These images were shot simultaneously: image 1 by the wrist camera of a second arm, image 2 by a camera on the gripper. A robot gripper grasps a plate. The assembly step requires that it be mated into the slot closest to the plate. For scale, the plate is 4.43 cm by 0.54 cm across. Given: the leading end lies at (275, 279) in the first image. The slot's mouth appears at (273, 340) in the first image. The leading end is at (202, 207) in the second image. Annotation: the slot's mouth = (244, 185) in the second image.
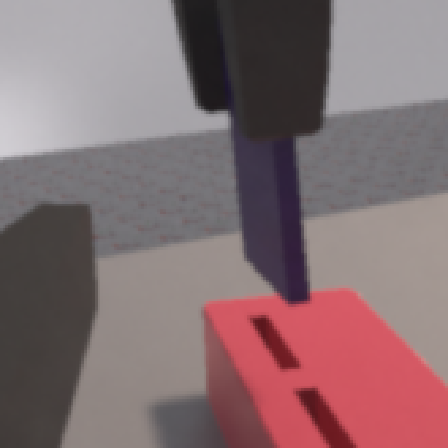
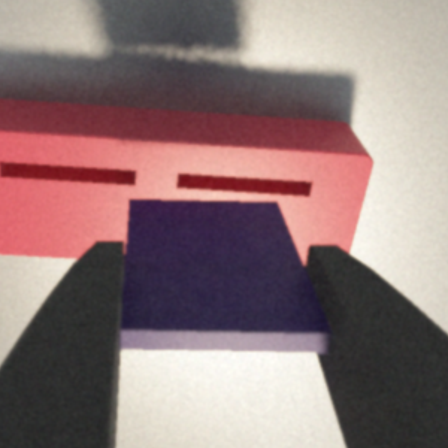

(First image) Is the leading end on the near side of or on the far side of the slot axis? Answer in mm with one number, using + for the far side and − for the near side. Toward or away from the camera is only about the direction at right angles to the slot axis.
-15
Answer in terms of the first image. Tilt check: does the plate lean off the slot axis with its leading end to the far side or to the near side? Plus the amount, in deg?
far side, 1 degree
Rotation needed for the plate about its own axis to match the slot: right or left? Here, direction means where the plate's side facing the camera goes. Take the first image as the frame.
left
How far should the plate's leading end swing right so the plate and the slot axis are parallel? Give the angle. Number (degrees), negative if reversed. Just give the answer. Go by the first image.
-3
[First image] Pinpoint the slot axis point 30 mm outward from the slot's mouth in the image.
(268, 231)
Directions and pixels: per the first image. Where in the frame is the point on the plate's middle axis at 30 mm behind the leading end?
(263, 161)
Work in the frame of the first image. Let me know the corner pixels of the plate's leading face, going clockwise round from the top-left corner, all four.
(244, 259), (263, 256), (310, 302), (288, 306)
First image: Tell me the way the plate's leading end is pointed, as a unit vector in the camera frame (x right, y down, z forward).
[0.09, 0.96, 0.26]
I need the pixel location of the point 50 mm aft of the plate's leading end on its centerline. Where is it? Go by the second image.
(217, 296)
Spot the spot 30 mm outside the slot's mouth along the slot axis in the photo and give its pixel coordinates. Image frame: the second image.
(256, 230)
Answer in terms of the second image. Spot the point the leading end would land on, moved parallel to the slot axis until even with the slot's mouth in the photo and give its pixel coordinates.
(198, 176)
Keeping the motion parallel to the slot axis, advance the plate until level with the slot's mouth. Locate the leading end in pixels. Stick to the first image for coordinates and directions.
(278, 360)
